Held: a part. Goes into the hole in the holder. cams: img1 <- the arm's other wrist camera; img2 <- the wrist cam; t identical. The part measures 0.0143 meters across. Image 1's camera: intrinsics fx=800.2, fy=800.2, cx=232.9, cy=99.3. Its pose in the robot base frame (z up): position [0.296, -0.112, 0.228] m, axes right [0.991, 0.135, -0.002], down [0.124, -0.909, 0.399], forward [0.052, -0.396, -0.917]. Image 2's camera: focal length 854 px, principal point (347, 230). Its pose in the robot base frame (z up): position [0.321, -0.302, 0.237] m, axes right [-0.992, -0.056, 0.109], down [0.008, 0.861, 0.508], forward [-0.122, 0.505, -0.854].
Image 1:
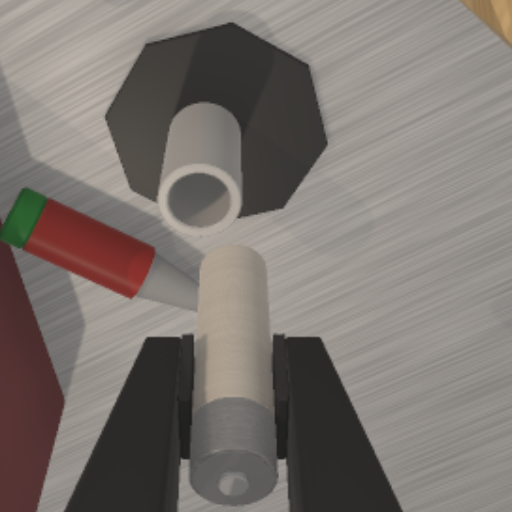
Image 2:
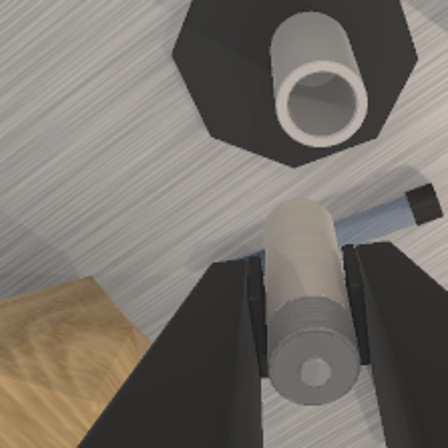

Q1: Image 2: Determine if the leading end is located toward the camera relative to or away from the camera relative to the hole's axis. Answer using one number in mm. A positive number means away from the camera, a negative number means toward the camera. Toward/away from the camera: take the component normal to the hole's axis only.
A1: 8.1
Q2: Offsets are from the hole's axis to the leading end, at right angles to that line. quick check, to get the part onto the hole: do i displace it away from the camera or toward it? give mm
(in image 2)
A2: toward the camera, 8.1 mm
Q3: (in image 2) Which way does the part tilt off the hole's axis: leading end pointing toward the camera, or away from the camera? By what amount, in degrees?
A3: away, 5°
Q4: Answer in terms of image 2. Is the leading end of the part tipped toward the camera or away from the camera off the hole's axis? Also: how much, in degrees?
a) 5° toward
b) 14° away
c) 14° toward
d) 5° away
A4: d
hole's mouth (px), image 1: (199, 201)
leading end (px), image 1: (233, 269)
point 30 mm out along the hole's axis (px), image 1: (194, 268)
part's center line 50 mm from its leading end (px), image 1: (233, 479)
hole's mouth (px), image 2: (321, 105)
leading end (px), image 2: (299, 229)
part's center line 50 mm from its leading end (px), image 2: (314, 369)
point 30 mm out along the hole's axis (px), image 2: (333, 159)
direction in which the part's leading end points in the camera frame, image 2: [-0.10, -0.43, 0.90]
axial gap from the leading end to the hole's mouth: 42.5 mm
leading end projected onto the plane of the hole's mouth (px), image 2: (288, 142)
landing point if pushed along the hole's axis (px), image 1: (233, 173)
